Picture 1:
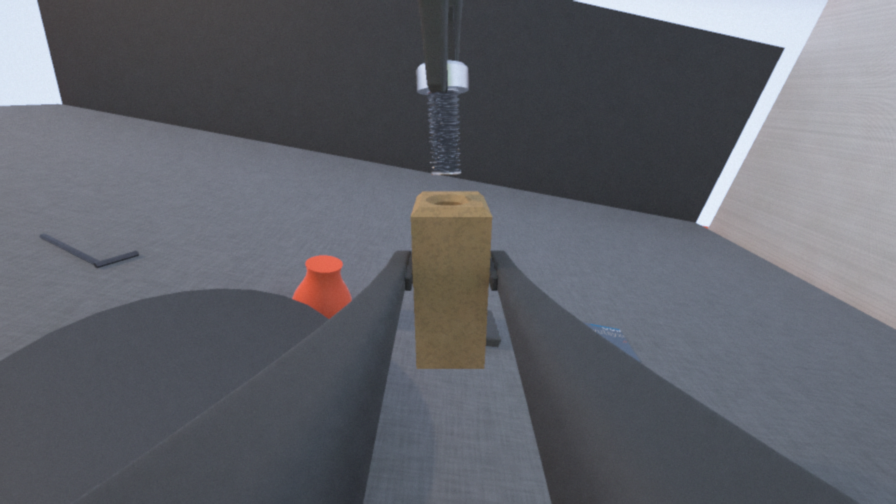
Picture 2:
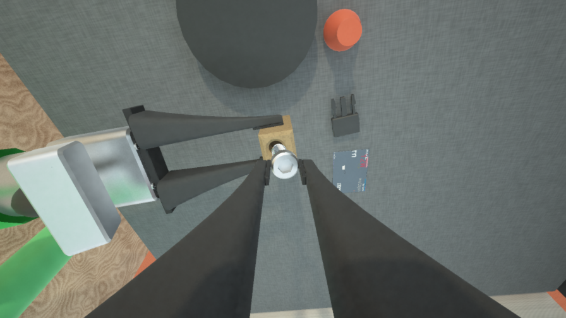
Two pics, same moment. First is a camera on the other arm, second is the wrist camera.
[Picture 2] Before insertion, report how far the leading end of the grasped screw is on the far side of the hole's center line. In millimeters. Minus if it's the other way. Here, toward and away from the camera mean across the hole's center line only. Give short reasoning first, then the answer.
Picture 2: tip at (278, 150), hole at (276, 148)
Picture 1: tip at (445, 174), hole at (448, 199)
Let g be the gap along the axis, d the offset away from picture 2's camera, and s the offset to the right in picture 2
s ≈ 2.1 mm
In picture 2 it looks 1.3 mm out along the axis: 0.33 g + 0.94 d - 0.02 s = 1.3
In picture 1 it looks 8.0 mm out along the axis: 0.97 g - 0.05 d + 0.24 s = 8.0
Solving: g = 7.7 mm, d = -1.3 mm
Answer: -1.3

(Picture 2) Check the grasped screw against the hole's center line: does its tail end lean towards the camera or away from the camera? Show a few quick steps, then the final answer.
Tip at (278, 150)
30 mm back along its center line: (285, 165)
If it were straight, that would be at (278, 168)
The difference has a component of 3.2 px towards the camera
At about 1.65 px/mm, that's 3.2 / 1.65 = 1.9 mm
Its tail end leans asin(1.9 / 30) = 4° that way, so its tip points away from the camera
Answer: towards

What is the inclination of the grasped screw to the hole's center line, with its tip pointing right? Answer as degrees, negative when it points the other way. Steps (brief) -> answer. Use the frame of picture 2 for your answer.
Tip at (278, 150)
30 mm back along its center line: (285, 165)
If it were straight, that would be at (278, 168)
The difference has a component of 6.5 px right
At about 1.81 px/mm, that's 6.5 / 1.81 = 3.6 mm
Its tail end leans asin(3.6 / 30) = 7° that way, so its tip points left
Answer: -7
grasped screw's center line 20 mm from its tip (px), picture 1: (443, 107)
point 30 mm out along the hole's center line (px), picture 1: (448, 98)
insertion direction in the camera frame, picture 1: [0.00, 0.93, 0.37]
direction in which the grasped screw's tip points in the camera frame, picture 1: [0.04, 0.97, 0.25]
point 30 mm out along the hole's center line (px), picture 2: (275, 165)
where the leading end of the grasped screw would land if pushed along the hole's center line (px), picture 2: (278, 147)
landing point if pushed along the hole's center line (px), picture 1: (445, 197)
